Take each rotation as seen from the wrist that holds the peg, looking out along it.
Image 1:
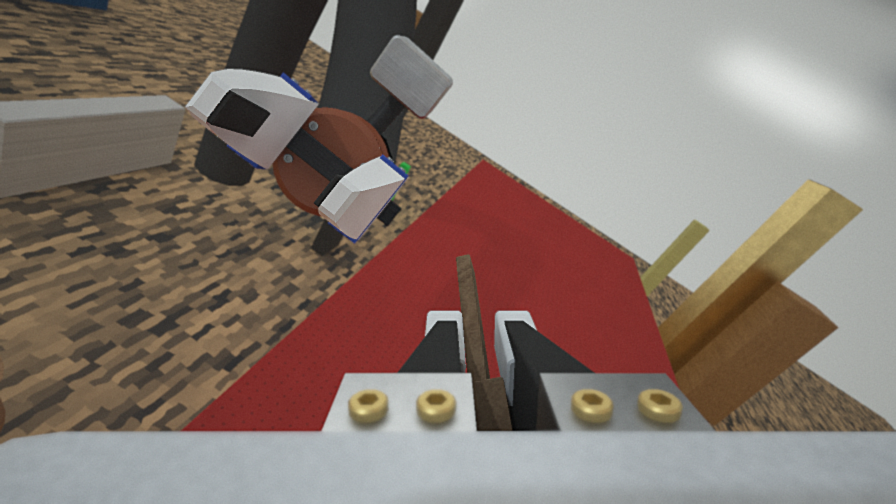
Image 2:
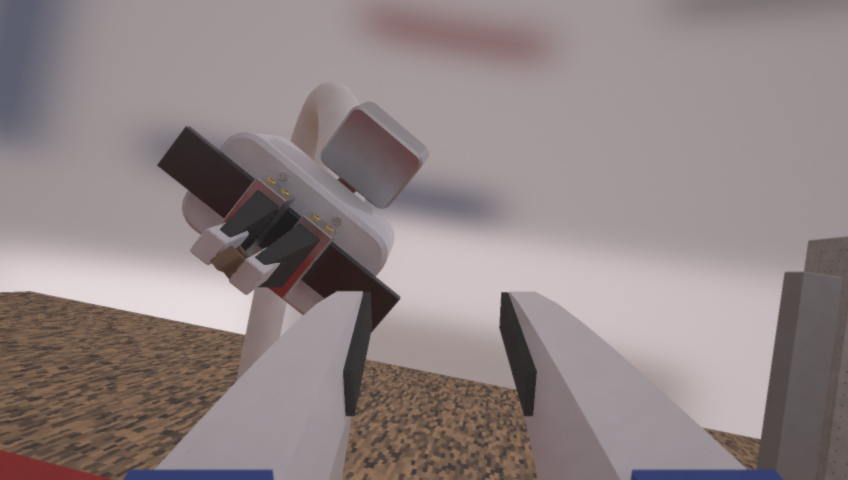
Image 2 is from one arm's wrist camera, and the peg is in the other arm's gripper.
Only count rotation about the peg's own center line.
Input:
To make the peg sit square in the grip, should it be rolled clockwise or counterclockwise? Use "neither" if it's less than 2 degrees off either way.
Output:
Clockwise
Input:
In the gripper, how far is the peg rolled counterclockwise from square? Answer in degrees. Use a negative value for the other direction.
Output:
14
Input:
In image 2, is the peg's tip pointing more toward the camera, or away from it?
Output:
Toward
